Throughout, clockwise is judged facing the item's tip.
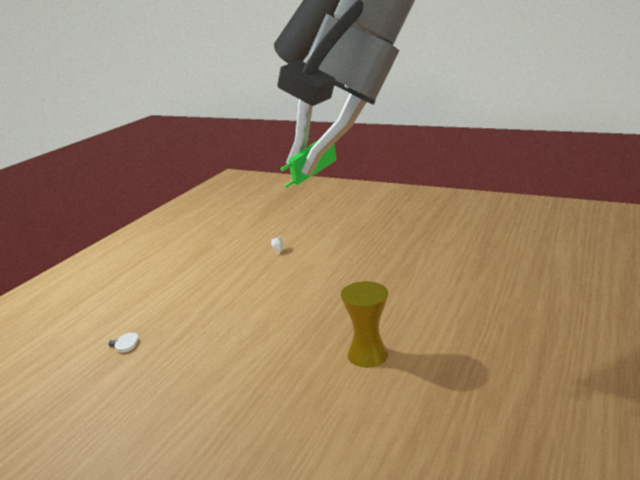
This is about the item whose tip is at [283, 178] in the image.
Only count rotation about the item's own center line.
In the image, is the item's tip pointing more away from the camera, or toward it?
Toward
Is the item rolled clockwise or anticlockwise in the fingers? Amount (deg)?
Anticlockwise, 16°
